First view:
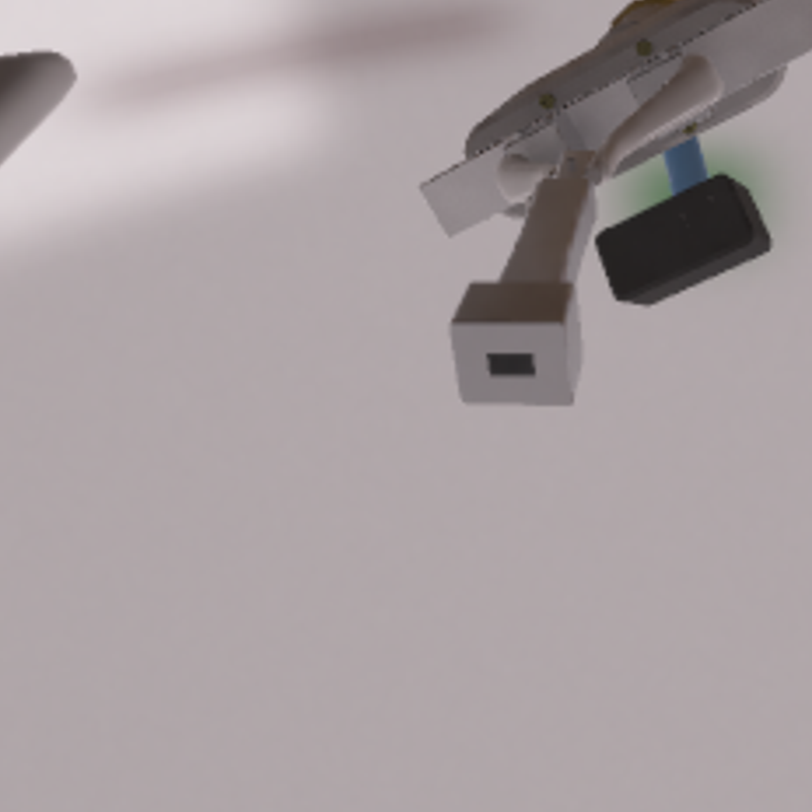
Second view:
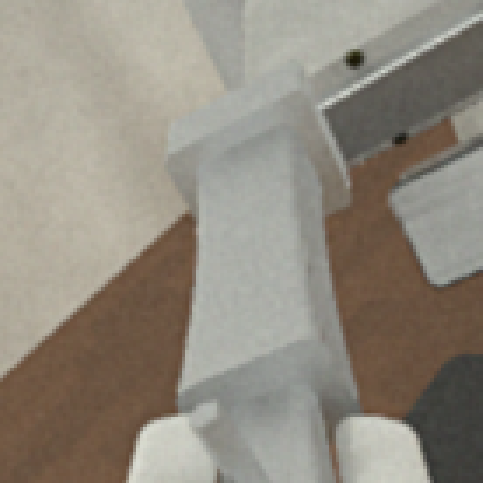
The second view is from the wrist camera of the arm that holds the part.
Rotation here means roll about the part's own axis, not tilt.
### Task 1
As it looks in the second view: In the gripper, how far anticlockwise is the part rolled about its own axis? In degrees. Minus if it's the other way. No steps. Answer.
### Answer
26
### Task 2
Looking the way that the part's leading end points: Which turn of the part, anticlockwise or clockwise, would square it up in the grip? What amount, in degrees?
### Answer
26° clockwise
